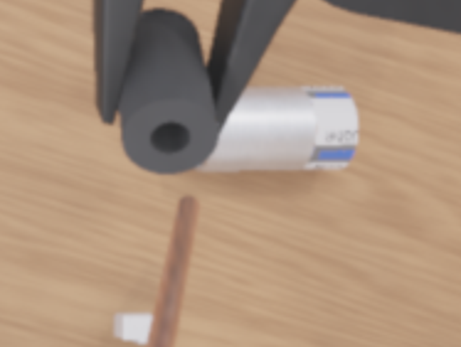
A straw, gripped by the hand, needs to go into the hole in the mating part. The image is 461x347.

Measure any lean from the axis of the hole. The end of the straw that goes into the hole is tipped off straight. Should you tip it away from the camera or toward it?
toward
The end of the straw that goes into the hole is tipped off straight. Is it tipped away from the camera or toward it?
away
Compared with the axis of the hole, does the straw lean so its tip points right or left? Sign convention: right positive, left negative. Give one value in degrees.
8.8
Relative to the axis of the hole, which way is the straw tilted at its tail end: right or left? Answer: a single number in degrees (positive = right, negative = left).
-8.8
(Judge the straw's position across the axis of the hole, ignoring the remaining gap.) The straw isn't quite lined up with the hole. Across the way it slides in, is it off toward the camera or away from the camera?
toward
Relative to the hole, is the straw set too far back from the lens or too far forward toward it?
Too far forward toward the lens, 4.9 mm.
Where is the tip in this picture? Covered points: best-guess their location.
(188, 206)
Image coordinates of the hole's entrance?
(170, 138)
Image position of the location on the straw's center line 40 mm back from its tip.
(165, 320)
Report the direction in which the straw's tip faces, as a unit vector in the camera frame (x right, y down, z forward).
[0.20, -0.34, 0.92]
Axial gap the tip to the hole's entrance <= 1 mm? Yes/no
No
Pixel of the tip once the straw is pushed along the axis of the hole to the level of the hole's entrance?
(175, 118)
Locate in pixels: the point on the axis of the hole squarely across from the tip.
(183, 226)
